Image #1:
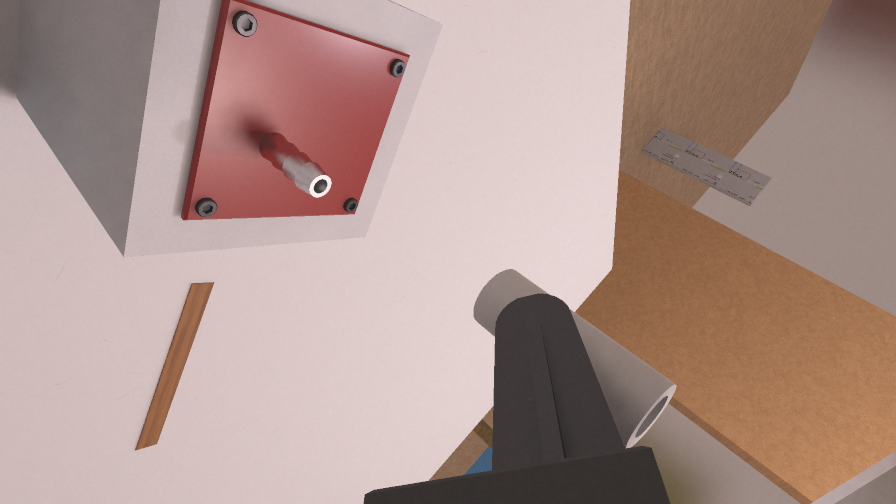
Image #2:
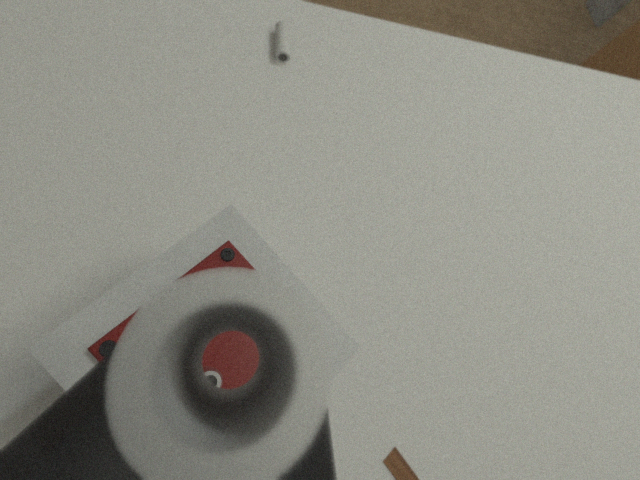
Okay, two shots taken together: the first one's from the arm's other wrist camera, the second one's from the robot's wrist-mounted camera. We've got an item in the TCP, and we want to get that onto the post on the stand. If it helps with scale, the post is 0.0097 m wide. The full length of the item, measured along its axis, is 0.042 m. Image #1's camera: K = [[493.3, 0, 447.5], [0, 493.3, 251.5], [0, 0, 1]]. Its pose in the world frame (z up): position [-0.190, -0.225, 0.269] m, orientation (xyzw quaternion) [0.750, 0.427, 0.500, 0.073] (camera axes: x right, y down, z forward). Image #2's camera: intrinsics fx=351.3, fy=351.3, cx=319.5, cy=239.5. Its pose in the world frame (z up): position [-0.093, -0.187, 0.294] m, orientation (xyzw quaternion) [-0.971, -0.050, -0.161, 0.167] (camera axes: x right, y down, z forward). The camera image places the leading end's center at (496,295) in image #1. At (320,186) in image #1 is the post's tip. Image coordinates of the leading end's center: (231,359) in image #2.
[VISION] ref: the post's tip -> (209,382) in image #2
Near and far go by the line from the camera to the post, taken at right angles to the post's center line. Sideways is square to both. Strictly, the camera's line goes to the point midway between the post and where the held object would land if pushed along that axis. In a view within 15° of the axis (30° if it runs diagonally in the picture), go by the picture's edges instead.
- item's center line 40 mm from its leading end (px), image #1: (641,408)
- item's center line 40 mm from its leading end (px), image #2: (227,371)
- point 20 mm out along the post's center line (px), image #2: (213,386)
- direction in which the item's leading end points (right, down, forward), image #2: [-0.23, 0.29, 0.93]
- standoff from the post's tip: 65.5 mm
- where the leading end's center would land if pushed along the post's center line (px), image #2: (211,360)
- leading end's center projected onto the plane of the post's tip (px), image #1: (338,171)
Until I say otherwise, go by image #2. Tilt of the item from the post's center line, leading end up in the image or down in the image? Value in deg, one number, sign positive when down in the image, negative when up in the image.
-1.5
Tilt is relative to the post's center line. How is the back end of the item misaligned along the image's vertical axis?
Tilted down
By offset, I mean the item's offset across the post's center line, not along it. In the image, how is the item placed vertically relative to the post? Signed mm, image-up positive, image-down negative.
+7.3 mm
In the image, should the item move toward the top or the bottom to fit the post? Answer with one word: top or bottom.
bottom
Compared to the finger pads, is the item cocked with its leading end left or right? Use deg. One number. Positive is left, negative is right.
12.7
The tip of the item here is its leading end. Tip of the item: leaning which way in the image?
Right
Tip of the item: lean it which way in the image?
Left
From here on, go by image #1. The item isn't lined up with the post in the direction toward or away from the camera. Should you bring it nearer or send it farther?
Nearer
